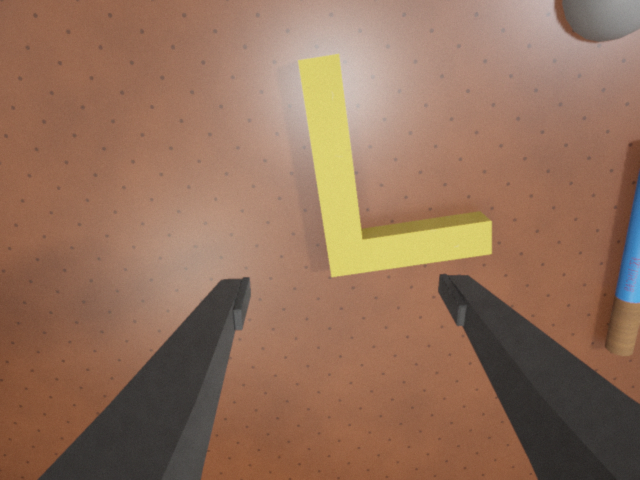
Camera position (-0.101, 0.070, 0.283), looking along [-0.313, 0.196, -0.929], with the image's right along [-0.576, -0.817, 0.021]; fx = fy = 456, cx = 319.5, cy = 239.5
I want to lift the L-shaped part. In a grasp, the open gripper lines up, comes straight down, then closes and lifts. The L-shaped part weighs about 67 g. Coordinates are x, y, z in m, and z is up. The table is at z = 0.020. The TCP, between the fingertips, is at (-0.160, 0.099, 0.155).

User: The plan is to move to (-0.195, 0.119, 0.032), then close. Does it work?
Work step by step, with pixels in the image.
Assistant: Open fingertips: (286, 249) and (384, 248)
Their height above the table: 0.012 m
Way in: a finger hits the L-shaped part at (389, 247).
Answer: No.

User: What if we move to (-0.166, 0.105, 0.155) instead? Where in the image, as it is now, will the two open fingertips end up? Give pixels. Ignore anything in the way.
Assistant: (247, 308) and (431, 305)

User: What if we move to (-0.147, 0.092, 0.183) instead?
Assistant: (226, 284) and (465, 280)
